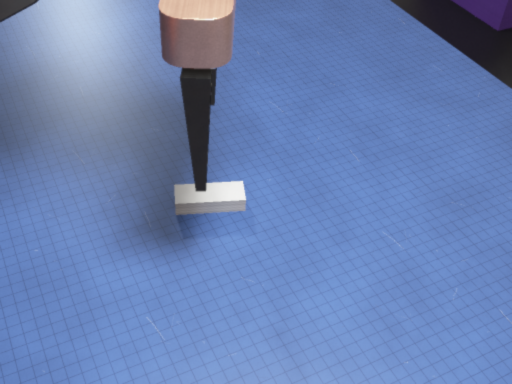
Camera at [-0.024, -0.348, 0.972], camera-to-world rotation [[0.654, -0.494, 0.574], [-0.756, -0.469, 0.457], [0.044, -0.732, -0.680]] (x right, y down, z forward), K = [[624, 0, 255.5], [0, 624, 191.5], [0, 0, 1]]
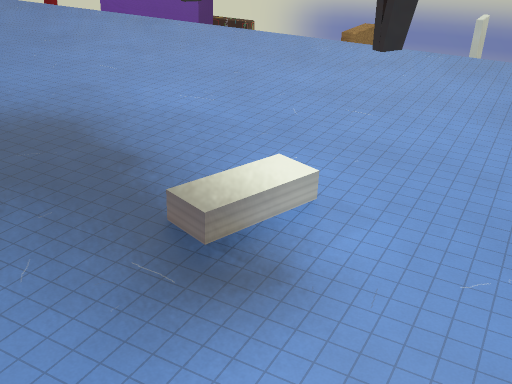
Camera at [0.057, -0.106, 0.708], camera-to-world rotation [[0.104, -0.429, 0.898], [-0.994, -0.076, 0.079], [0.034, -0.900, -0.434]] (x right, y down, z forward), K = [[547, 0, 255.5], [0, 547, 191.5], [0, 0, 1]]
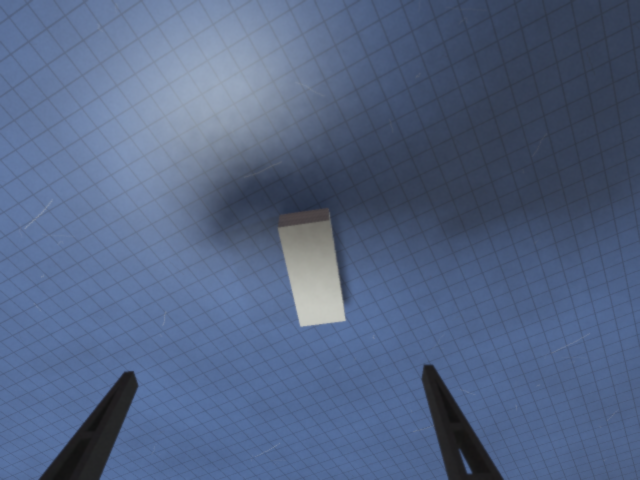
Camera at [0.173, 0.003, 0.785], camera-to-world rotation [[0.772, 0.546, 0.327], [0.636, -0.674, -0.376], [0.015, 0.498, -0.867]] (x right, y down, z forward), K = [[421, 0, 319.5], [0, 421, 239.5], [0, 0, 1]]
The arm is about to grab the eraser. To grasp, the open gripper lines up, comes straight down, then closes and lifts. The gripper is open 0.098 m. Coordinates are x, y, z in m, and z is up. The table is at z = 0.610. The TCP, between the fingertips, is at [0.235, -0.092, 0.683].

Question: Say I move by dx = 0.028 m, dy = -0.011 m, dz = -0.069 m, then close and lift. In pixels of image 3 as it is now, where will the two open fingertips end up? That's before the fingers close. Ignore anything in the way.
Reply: [224, 308] and [414, 304]

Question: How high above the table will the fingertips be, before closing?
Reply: 0.004 m

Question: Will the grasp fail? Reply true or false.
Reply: false

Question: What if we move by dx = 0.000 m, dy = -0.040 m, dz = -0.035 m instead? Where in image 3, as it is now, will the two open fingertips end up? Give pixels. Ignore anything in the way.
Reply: [122, 366] and [340, 361]

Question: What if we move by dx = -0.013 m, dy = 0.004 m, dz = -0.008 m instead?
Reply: [115, 338] and [399, 332]

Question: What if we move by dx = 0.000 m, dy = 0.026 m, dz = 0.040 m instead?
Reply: [126, 449] and [537, 440]

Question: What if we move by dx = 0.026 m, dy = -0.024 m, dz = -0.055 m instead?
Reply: [201, 340] and [398, 336]

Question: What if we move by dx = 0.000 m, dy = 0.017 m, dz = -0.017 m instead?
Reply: [175, 315] and [446, 309]

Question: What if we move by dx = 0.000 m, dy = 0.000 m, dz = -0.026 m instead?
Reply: [159, 327] and [407, 322]

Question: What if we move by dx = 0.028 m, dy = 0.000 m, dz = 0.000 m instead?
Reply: [206, 412] and [475, 406]
